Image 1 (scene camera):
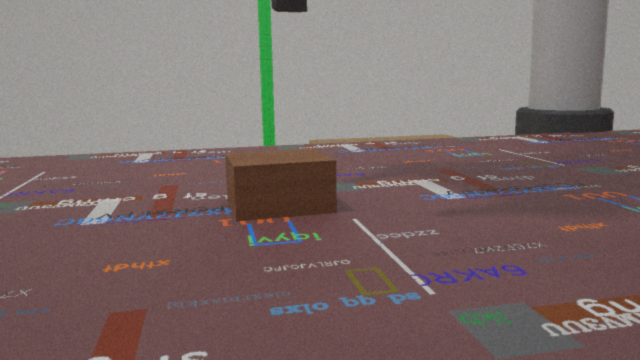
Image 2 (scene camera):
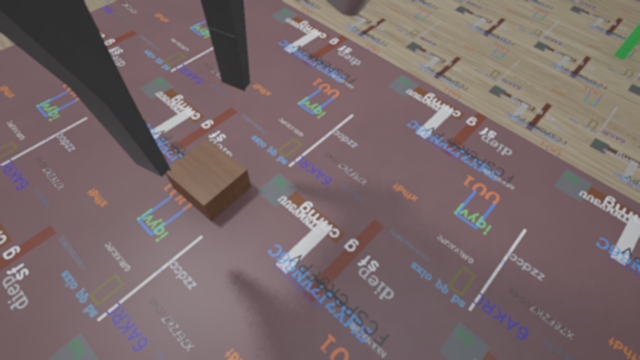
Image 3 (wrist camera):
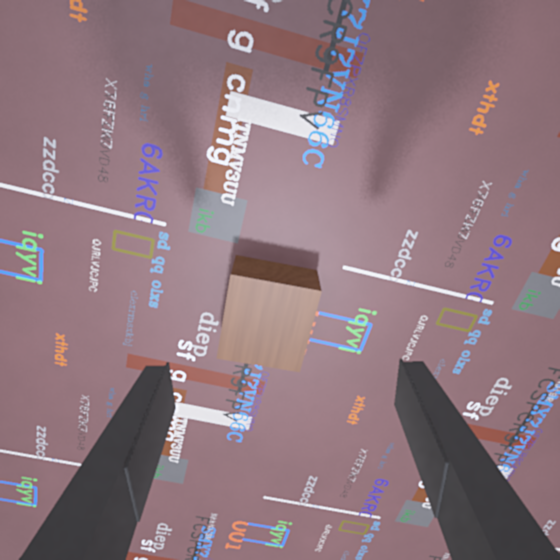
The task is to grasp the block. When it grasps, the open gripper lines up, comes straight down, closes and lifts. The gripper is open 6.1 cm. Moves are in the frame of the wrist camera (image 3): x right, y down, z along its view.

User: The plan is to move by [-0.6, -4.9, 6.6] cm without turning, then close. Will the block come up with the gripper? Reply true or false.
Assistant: false
